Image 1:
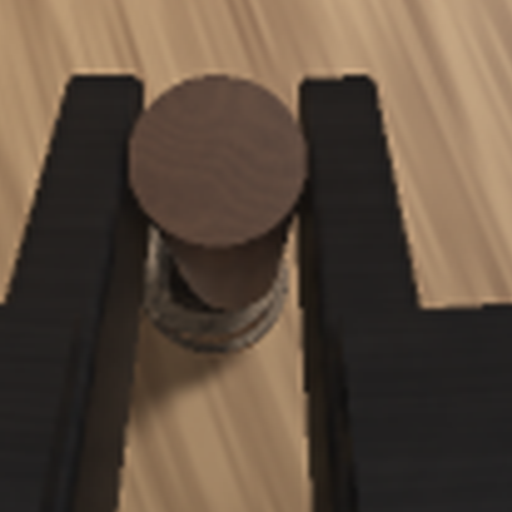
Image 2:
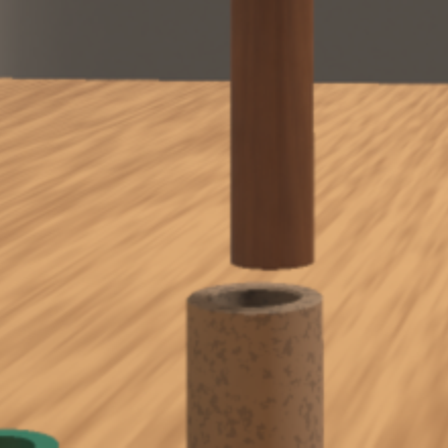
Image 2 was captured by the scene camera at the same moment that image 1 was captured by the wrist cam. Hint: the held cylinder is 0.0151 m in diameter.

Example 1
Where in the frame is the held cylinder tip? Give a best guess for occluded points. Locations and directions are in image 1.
(231, 263)

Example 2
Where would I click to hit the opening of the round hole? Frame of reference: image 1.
(206, 263)

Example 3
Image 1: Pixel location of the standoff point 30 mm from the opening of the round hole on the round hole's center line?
(199, 241)

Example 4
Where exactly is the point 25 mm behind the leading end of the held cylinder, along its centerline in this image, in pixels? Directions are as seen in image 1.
(229, 245)

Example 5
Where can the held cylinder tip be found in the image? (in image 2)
(272, 261)

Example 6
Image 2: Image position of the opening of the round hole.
(254, 296)

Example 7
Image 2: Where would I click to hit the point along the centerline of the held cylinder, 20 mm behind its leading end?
(272, 149)

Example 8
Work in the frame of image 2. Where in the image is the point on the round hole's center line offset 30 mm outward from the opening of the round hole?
(254, 129)

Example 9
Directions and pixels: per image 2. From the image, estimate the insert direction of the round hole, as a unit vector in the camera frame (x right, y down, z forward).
[0.00, 1.00, -0.03]

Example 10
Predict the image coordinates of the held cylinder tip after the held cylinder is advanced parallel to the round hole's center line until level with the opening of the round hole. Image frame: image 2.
(272, 299)

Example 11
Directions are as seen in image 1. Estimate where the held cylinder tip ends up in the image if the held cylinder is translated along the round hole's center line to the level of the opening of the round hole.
(232, 267)

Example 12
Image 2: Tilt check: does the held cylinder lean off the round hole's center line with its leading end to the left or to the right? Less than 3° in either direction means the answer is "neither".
neither

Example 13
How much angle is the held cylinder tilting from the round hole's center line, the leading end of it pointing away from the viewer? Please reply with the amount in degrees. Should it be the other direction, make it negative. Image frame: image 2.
0
